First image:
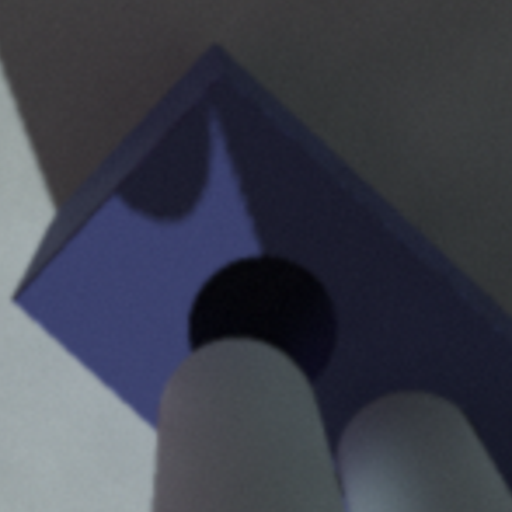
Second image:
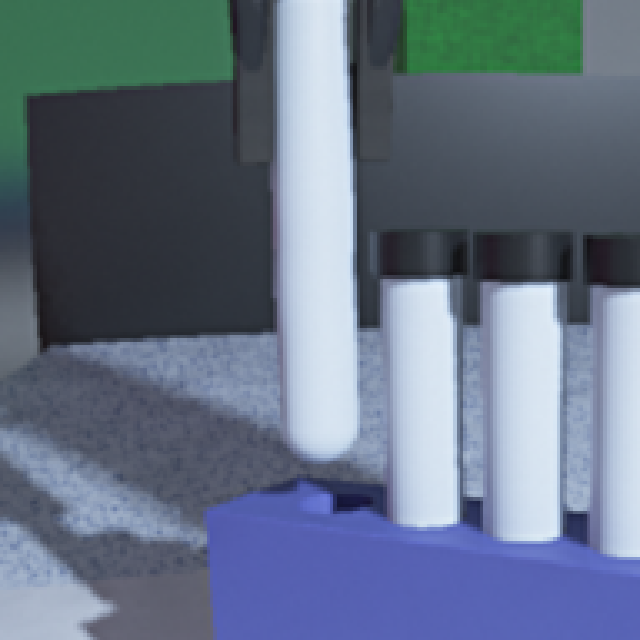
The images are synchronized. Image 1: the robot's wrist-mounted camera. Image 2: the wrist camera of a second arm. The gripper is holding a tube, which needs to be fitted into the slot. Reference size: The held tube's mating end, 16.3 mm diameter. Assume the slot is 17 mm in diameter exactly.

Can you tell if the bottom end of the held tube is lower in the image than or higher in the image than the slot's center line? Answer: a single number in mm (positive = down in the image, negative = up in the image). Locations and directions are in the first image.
5.1
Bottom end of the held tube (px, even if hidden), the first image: (235, 398)
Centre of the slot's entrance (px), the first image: (262, 329)
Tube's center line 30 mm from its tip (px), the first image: (244, 487)
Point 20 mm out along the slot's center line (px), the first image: (271, 373)
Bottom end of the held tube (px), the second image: (321, 461)
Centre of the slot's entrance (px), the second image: (335, 503)
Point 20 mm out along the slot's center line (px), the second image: (332, 413)
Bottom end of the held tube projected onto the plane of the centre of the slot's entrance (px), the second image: (323, 510)
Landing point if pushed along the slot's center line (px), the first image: (233, 373)
